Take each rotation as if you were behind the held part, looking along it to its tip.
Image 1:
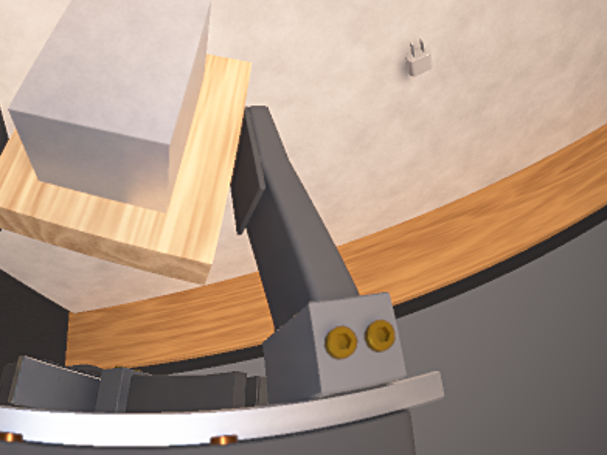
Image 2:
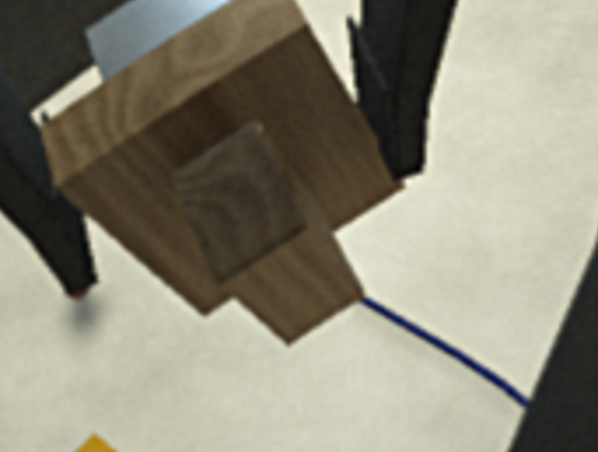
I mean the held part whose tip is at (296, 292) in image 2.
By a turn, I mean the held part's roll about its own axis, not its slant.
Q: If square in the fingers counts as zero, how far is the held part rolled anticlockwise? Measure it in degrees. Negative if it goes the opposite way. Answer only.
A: -17
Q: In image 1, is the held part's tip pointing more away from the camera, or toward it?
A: away
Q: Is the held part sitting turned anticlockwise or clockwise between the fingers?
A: clockwise
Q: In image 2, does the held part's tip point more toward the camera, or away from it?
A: toward
